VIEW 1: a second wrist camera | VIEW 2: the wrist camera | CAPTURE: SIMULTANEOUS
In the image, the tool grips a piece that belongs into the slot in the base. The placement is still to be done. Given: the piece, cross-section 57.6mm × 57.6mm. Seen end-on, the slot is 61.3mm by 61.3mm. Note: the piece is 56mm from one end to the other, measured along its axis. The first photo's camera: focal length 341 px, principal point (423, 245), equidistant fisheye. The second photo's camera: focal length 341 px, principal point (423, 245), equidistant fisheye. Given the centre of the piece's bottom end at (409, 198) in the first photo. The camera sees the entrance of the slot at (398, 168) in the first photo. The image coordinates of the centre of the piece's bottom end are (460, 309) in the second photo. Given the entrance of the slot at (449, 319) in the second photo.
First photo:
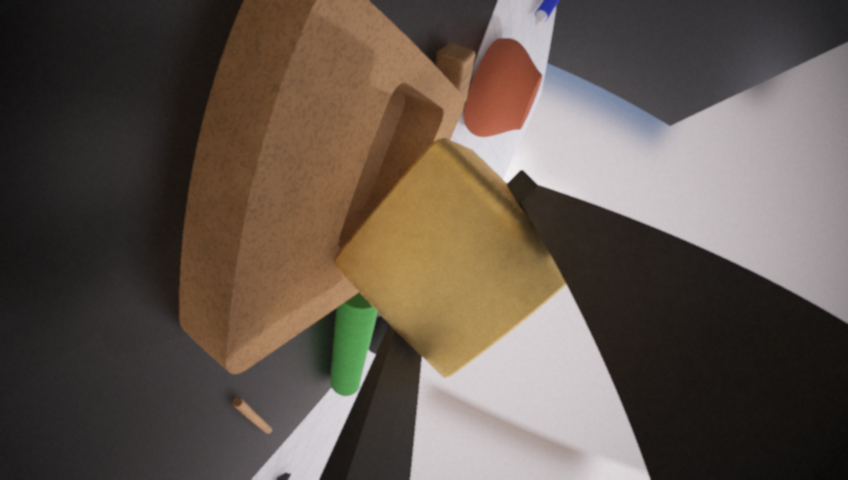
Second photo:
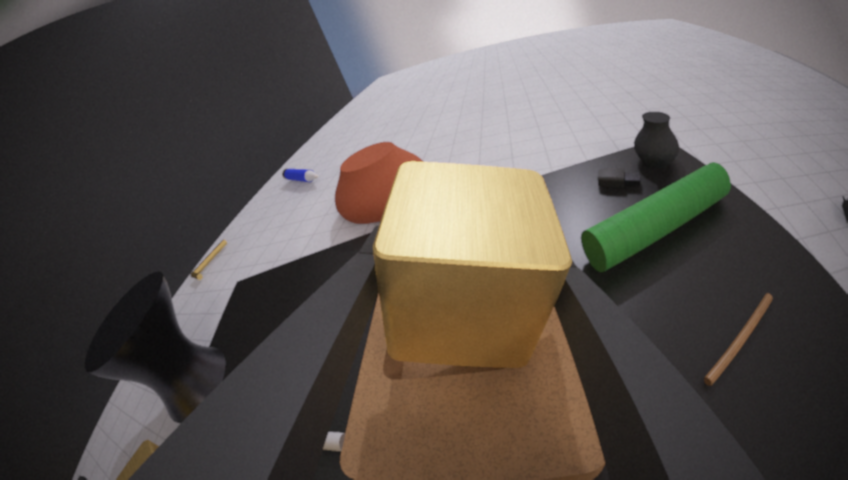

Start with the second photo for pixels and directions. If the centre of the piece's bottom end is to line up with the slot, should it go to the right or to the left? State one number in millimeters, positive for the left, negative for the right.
7
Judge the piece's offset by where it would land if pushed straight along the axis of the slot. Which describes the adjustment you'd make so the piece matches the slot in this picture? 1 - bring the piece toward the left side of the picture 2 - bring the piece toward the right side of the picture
1
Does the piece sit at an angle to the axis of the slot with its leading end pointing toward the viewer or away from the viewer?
away
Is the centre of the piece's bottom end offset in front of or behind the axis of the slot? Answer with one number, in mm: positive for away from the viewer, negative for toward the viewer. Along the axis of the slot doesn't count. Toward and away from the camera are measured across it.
-6
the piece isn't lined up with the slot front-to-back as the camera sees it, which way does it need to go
back, away from the camera
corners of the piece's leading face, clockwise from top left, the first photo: (437, 136), (471, 150), (392, 235), (330, 263)
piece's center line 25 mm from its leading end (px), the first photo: (455, 245)
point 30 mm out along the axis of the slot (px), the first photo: (467, 200)
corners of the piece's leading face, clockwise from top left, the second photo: (406, 262), (516, 269), (527, 367), (388, 358)
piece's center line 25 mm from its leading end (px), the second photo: (465, 269)
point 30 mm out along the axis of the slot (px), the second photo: (428, 276)
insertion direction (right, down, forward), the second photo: [0.33, 0.74, 0.58]
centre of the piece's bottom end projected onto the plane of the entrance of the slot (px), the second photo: (466, 322)
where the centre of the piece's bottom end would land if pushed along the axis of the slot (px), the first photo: (387, 188)
